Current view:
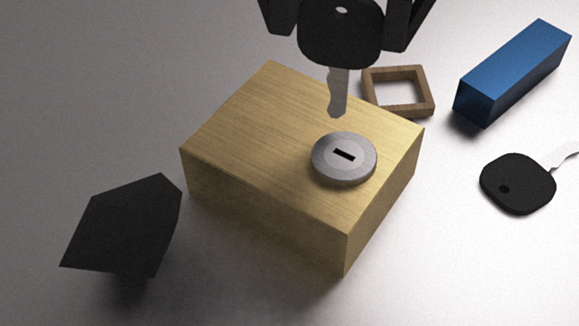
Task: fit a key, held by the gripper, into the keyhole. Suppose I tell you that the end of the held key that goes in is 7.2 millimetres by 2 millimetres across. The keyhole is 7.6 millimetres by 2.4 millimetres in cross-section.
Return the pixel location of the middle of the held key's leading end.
(334, 116)

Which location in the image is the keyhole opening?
(344, 154)

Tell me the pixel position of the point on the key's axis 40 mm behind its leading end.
(341, 16)

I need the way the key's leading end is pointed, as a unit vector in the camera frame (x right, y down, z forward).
[-0.01, 0.61, 0.79]

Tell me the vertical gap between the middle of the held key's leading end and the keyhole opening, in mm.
5.3 mm

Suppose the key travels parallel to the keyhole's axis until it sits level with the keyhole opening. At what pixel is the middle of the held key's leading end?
(333, 127)

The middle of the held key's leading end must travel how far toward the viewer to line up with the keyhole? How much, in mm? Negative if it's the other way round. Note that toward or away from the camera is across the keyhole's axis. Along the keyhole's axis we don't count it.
+11.8

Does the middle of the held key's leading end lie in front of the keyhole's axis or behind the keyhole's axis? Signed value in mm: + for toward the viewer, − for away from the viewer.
-11.8

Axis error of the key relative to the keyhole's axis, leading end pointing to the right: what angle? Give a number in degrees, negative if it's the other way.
0

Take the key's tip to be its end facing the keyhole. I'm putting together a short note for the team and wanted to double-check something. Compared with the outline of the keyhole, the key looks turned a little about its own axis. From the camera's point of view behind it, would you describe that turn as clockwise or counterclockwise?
Counterclockwise

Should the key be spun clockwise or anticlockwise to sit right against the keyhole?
clockwise
